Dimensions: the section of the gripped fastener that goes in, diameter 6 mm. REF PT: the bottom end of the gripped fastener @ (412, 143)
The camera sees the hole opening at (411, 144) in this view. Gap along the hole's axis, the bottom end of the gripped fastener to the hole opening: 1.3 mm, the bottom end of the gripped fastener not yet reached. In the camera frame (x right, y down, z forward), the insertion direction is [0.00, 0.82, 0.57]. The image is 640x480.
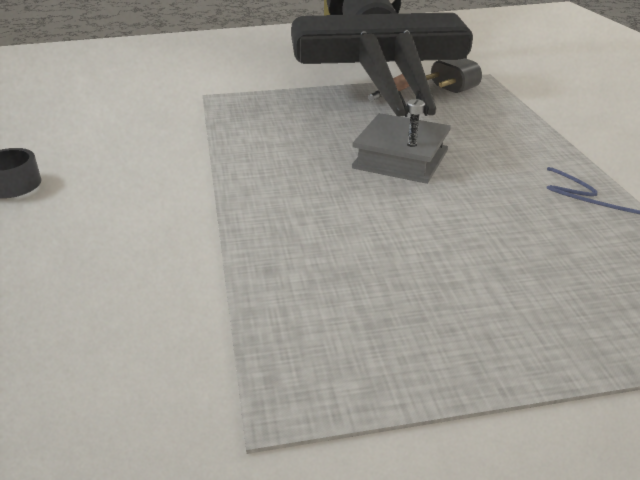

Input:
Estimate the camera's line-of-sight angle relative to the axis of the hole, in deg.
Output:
64°

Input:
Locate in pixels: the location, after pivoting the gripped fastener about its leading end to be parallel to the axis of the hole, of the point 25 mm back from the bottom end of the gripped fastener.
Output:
(415, 107)

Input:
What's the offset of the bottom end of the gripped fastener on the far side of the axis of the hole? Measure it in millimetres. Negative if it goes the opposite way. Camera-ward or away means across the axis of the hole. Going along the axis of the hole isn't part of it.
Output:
0.0

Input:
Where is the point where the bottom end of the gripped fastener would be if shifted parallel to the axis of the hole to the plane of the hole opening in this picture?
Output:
(412, 144)

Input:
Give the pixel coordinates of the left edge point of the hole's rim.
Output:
(406, 144)

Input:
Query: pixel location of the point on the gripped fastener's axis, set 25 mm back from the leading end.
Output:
(415, 107)
